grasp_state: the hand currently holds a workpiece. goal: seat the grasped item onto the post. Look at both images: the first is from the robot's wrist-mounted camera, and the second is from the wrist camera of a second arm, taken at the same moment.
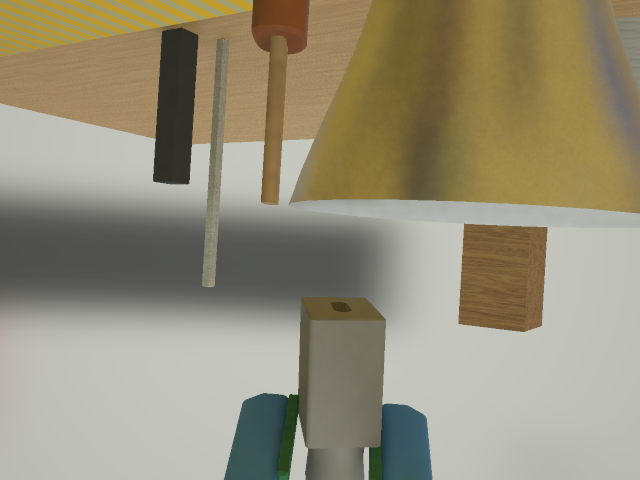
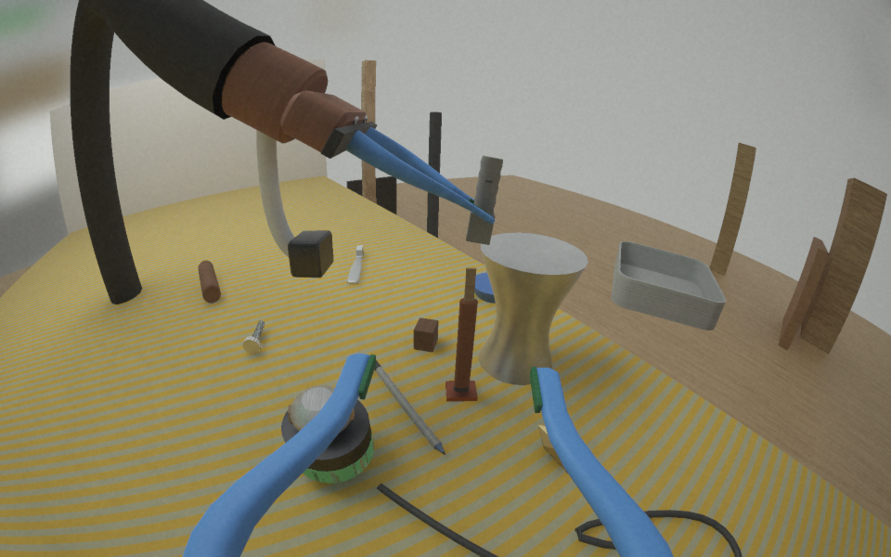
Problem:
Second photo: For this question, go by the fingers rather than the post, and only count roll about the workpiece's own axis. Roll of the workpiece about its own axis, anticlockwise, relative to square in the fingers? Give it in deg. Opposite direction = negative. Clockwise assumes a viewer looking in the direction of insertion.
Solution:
-9

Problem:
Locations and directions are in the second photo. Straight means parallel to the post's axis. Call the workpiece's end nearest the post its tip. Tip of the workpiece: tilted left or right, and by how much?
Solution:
Left by 6°

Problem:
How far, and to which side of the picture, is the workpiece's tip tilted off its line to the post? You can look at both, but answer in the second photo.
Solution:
6° to the left

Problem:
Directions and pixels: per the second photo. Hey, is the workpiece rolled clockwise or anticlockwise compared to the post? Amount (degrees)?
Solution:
Clockwise, 8°

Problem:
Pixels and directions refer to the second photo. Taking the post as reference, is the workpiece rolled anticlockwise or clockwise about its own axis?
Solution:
Clockwise

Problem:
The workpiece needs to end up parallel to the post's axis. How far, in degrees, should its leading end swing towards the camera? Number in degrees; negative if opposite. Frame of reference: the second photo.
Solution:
-2

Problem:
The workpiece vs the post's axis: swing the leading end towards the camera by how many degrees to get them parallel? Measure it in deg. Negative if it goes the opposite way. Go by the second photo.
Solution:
-2

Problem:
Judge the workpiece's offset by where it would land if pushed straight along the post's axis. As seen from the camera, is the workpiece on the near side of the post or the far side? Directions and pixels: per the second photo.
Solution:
far

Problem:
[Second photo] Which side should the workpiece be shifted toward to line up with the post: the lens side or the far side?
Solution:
the lens side

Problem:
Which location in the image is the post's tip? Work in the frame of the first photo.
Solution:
(269,203)

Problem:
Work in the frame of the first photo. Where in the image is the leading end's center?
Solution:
(340,306)

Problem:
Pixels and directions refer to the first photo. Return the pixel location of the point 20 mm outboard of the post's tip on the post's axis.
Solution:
(261,334)

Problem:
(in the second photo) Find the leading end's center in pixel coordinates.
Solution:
(477,240)

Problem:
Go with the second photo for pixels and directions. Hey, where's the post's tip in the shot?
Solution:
(471,268)

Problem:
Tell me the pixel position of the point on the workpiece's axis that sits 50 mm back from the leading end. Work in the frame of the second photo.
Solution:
(490,168)

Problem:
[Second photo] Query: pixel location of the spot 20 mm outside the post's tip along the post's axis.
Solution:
(473,240)

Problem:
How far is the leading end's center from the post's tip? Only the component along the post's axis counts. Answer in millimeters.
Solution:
15.5 mm

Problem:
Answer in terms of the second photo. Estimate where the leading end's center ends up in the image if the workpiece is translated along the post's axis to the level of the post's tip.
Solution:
(476,261)

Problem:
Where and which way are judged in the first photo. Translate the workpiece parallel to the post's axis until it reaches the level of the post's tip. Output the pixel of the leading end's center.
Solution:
(346,209)

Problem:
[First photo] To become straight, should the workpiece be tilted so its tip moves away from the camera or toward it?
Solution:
It should be tilted so its tip moves away from the camera.

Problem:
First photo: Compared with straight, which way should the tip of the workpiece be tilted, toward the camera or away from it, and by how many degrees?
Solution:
Away from the camera, 6°
